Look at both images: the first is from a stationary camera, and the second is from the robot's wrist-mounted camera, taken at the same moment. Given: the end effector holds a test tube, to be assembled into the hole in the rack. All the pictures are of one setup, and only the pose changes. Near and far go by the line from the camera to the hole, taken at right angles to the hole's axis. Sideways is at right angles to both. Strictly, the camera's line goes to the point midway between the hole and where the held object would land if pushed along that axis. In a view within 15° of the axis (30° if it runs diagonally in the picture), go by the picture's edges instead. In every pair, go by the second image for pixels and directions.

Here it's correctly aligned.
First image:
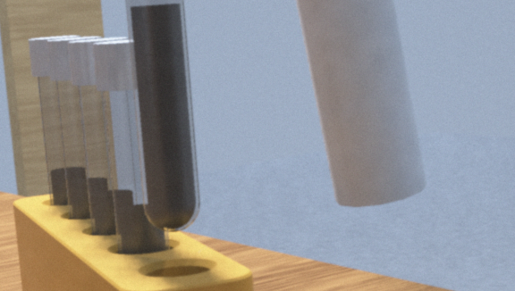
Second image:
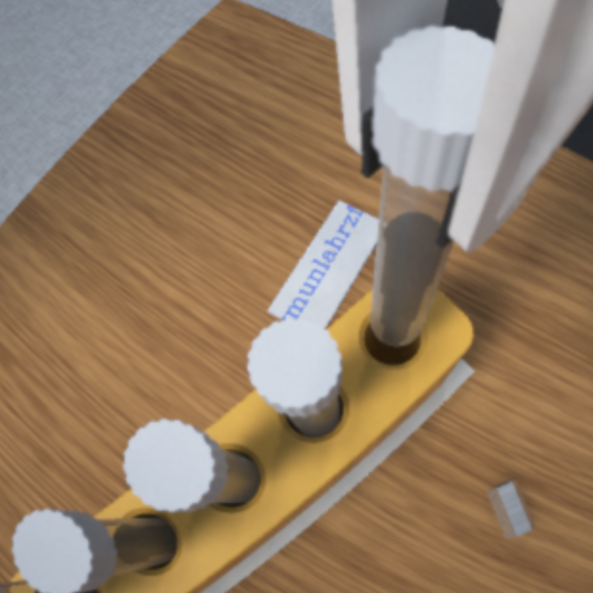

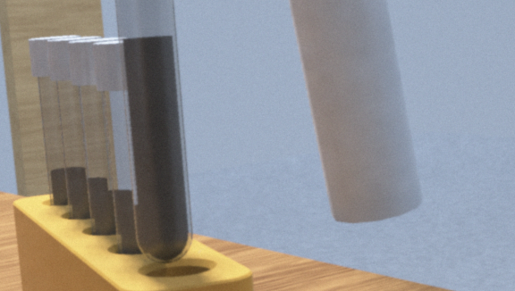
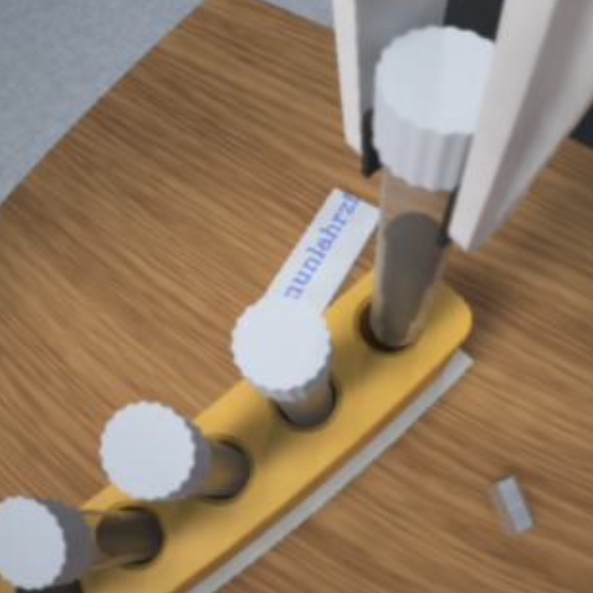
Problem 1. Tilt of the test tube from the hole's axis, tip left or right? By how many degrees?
0°
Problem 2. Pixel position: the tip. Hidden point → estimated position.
(395, 327)
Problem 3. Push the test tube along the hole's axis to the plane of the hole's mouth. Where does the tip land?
(395, 329)

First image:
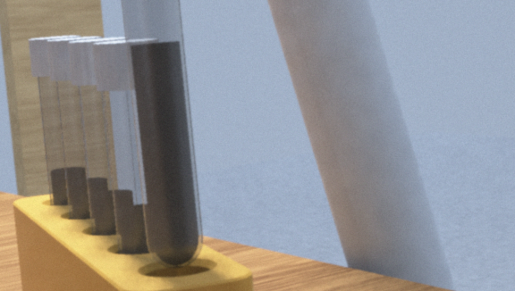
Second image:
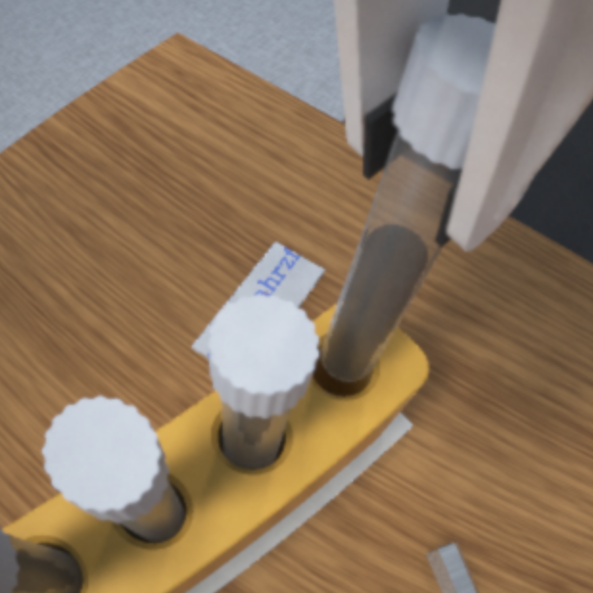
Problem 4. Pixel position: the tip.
(344, 364)
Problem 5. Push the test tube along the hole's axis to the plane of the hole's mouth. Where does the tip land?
(344, 364)

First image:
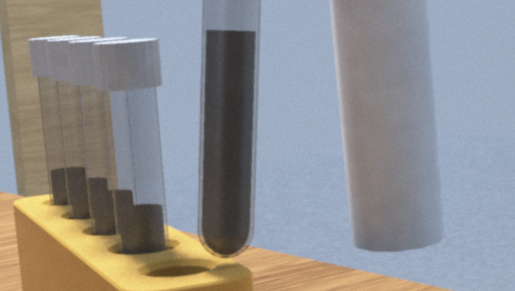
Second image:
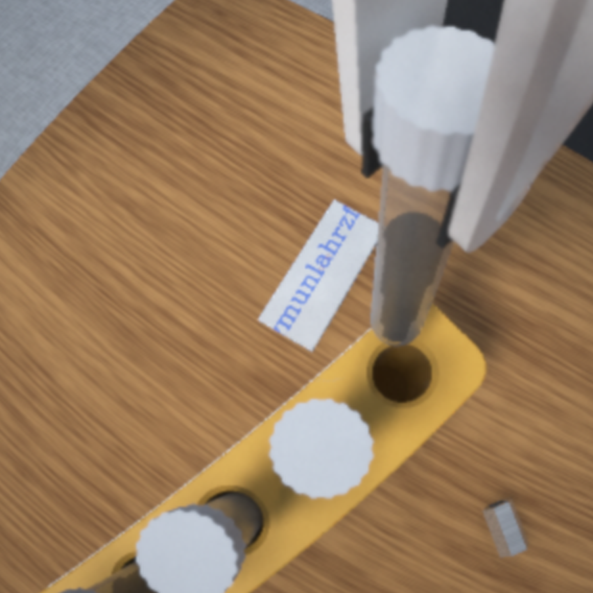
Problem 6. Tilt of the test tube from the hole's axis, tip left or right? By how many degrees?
4° right
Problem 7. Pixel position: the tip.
(395, 327)
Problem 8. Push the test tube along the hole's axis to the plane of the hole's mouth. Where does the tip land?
(394, 329)

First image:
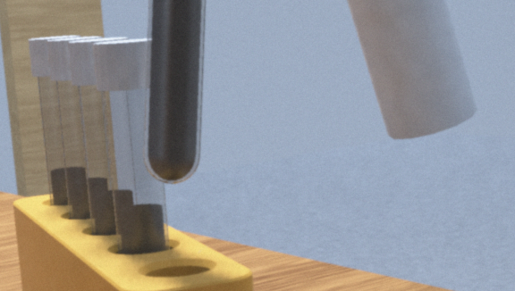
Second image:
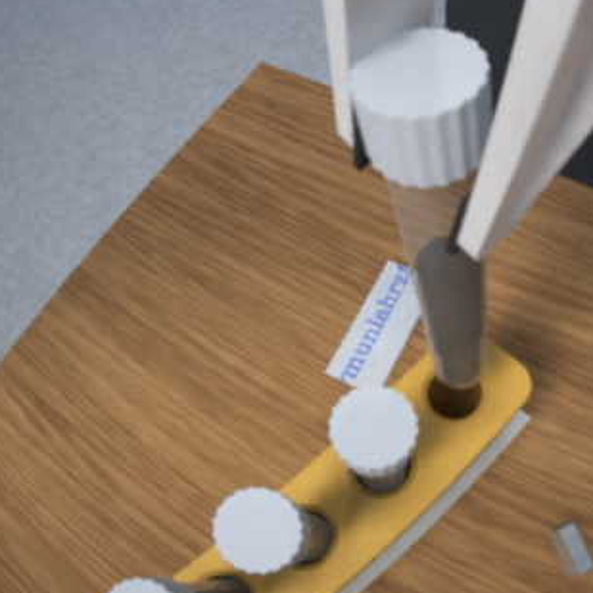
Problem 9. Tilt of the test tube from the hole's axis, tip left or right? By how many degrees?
8° right
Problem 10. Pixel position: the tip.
(461, 370)
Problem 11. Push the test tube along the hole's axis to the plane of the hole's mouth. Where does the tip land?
(454, 391)

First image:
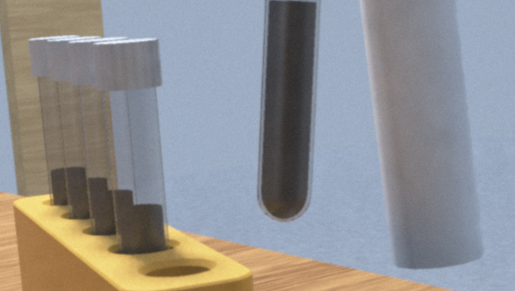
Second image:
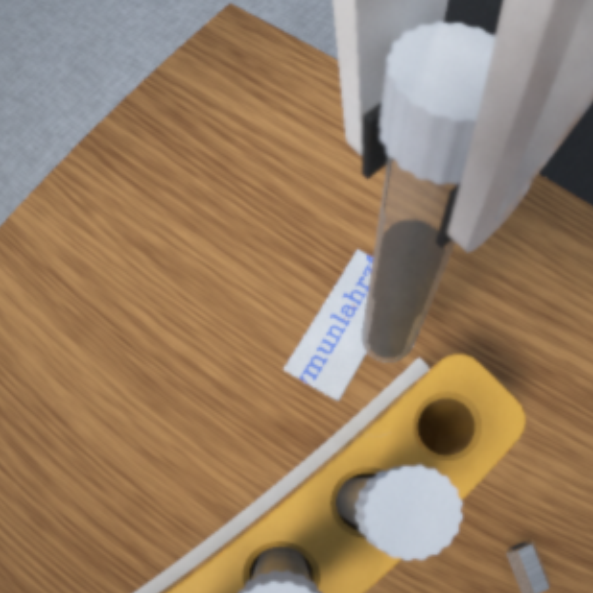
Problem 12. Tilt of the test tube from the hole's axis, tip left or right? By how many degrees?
4° right
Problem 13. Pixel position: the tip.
(386, 344)
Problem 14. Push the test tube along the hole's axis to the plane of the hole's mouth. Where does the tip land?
(381, 351)
